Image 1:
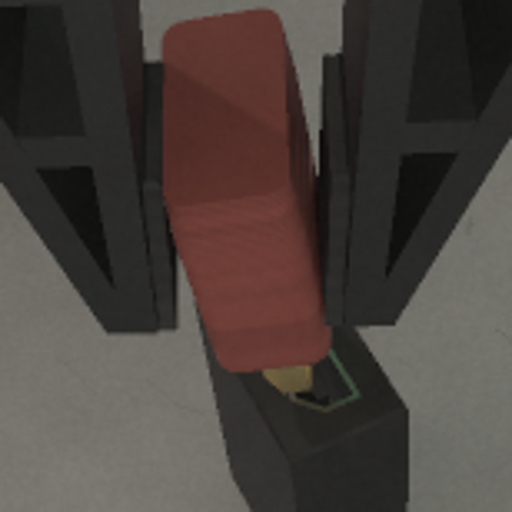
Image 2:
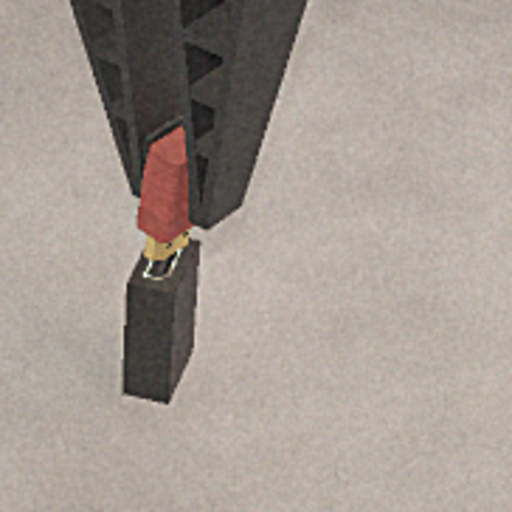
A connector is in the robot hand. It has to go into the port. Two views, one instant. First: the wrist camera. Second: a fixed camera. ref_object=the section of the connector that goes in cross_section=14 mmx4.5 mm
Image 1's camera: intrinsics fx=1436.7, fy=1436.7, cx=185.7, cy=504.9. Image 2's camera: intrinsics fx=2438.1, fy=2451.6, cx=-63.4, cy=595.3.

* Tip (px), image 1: (285, 332)
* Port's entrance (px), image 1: (297, 351)
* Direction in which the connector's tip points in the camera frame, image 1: [0.21, 0.42, 0.88]
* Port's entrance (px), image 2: (163, 260)
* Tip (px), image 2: (168, 248)
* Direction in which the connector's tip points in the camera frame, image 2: [-0.06, 0.67, 0.74]
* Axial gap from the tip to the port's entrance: 4.1 mm
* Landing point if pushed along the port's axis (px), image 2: (167, 261)
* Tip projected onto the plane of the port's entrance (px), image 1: (288, 355)
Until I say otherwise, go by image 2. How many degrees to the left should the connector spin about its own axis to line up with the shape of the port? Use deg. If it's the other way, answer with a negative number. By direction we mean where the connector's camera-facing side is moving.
-24
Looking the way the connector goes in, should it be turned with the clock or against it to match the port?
Against it
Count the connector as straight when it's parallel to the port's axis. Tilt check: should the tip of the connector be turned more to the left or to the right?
right
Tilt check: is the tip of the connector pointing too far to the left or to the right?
left
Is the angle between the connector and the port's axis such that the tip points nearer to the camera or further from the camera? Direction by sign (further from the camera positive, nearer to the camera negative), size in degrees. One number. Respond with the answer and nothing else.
1
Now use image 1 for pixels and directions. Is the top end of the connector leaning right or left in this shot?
Left.
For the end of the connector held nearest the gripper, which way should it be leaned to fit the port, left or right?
right
